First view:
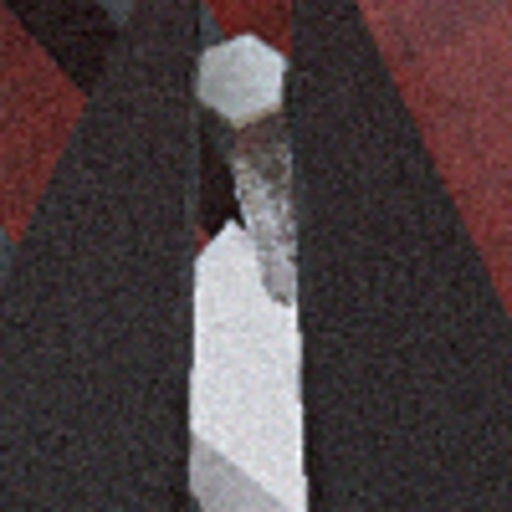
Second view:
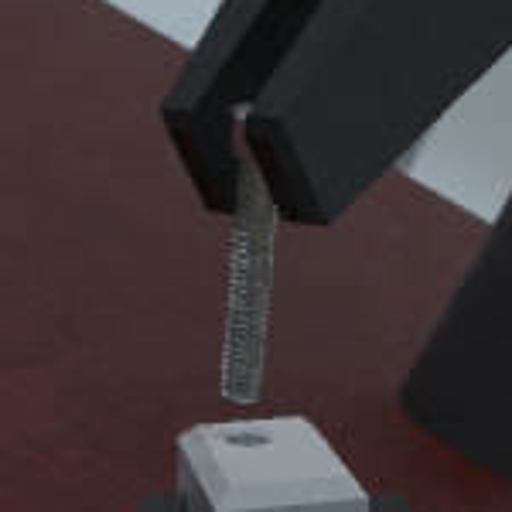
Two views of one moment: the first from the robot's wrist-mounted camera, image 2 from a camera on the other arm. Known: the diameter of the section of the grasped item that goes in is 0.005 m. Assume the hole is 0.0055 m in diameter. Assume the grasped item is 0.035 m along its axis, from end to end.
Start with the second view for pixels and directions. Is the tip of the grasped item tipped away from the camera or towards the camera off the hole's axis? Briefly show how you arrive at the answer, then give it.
If it were straight, the grasped item would be seen about 71° from end-on
It's seen about 68° from end-on
Its rear end leans 71 - 68 = 3° towards the camera, so its tip points away from the camera
=> Away
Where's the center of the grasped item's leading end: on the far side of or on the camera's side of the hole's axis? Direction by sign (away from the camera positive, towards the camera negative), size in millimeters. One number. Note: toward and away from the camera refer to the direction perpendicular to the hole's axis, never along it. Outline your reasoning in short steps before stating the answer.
The second view: tip at [239, 395], hole at [247, 436]
The first view: tip at [288, 282], hole at [324, 377]
Let g be the gap along the axis, d the offset away from the second view's camera, and s the offset to the right in the second view
s ≈ -0.9 mm
In the second view it looks 4.9 mm out along the axis: 0.94 g + 0.35 d = 4.9
In the first view it looks 8.1 mm out along the axis: 0.43 g - 0.69 d - 0.58 s = 8.1
Solving: g = 7.6 mm, d = -6.3 mm
=> -6.3
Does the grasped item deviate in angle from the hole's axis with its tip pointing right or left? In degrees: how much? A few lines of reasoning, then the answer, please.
Tip at [239, 395]
20 mm back along its center line: [253, 237]
If it were straight, that would be at [238, 234]
The difference has a component of 15.1 px right
At about 8.46 px/mm, that's 15.1 / 8.46 = 1.8 mm
Its rear end leans asin(1.8 / 20) = 5° that way, so its tip points left
=> Left, 5°
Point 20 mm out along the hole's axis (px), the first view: [324, 270]
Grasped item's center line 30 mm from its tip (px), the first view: [248, 111]
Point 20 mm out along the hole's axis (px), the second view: [246, 283]
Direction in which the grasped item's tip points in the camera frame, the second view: [-0.09, 0.96, 0.25]
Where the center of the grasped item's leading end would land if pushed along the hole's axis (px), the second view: [240, 454]
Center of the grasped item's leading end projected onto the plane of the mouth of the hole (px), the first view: [288, 321]
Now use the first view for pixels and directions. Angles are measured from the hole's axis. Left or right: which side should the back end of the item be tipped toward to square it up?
Right
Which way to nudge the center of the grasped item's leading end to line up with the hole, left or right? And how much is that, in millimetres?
Right, 3.2 mm
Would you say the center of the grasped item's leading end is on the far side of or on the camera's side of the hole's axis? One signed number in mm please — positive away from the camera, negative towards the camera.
5.4
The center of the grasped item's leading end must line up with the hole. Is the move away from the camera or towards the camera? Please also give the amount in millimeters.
Towards, 5.4 mm
